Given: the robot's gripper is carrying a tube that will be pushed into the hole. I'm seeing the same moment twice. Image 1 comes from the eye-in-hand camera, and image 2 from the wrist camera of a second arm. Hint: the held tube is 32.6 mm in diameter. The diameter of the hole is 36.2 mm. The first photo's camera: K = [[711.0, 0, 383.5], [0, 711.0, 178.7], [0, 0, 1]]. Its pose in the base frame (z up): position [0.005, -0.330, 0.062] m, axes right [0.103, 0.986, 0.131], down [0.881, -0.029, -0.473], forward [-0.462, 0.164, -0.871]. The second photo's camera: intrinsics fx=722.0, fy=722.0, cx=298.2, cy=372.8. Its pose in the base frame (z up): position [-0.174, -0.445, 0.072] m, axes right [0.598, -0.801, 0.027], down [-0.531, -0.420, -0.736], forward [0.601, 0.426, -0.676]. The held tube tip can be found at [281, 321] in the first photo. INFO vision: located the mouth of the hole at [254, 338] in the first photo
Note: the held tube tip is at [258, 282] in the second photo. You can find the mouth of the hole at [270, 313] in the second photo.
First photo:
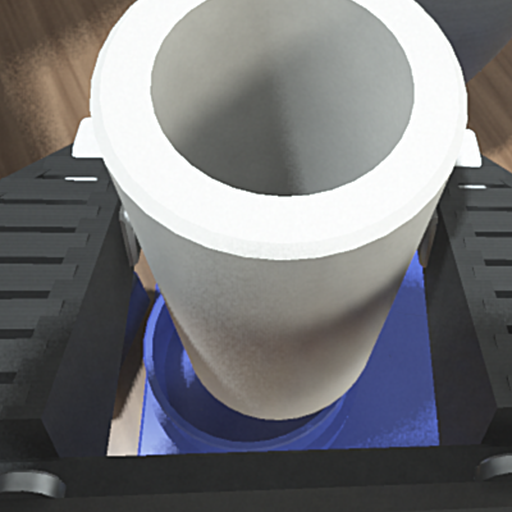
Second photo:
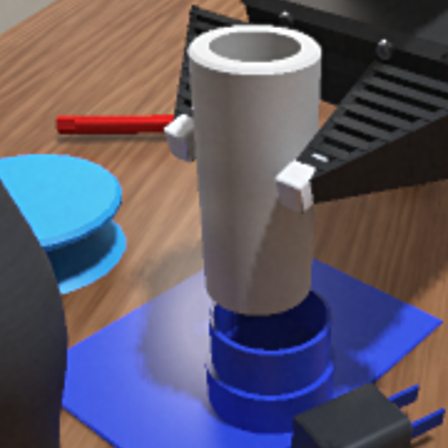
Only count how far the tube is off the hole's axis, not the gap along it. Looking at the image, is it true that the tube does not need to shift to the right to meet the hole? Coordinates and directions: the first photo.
Yes
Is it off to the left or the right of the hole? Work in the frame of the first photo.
right
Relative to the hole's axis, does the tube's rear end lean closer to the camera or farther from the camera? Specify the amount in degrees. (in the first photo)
0°
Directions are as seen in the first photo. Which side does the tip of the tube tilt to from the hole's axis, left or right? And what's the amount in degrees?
0°
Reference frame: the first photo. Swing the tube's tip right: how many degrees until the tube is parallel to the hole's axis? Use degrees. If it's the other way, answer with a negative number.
0
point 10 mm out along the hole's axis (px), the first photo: [252, 322]
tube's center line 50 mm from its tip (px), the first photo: [284, 188]
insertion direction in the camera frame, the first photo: [-0.13, 0.47, 0.87]
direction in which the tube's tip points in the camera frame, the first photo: [-0.13, 0.47, 0.87]
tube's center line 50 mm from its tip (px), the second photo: [256, 126]
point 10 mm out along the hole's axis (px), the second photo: [270, 287]
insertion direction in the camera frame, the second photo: [-0.03, 0.74, 0.68]
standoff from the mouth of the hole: 10 mm
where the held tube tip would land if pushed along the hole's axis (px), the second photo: [258, 307]
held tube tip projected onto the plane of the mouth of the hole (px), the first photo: [281, 337]
